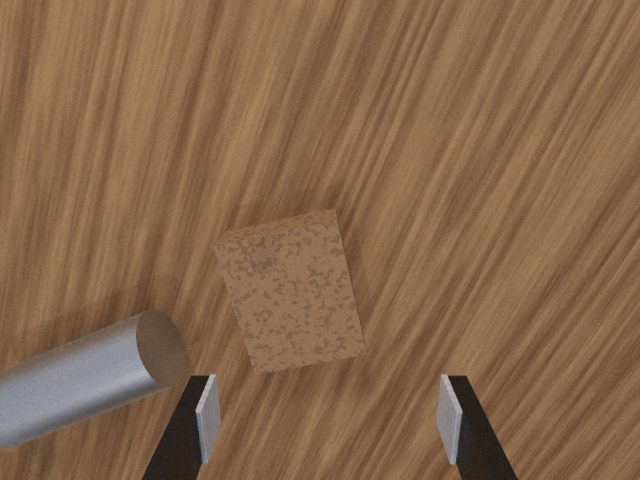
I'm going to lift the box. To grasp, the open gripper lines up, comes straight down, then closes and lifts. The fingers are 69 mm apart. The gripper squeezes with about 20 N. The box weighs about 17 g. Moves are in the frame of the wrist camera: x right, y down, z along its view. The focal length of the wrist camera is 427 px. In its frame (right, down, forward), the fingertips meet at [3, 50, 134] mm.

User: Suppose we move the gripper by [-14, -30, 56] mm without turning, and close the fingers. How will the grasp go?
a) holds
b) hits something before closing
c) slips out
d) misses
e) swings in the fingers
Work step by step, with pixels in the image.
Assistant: Open fingertips: [216, 284] and [370, 283]
Their height above the table: 10 mm
Way in: clear.
The fingers overlap it by 10 mm from their tips.
Width at the pads: 56 mm
Once gripped, the pads press on it about 10° from head-on.
Weight: about 17 g
Center of mass: [295, 292], 4 mm horizontally from the middle of where it's gripped
The pads can hold that.
Answer: a

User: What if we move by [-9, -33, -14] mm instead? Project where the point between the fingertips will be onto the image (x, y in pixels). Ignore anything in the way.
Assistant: [296, 299]

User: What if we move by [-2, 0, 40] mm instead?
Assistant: [321, 361]
